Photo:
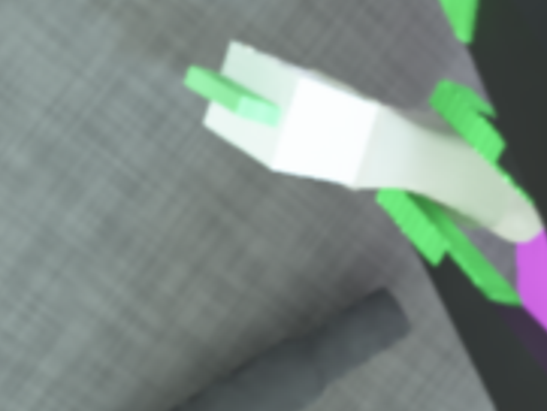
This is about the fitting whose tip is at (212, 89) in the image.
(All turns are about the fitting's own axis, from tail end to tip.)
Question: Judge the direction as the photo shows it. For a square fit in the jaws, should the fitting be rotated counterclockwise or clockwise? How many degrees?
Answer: 15° clockwise
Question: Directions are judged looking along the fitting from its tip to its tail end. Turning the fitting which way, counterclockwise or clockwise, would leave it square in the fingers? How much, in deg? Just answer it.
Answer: 15° clockwise
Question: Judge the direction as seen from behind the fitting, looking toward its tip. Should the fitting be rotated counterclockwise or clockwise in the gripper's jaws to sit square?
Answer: Counterclockwise
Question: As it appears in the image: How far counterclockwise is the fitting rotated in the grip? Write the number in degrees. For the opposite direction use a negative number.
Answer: 15
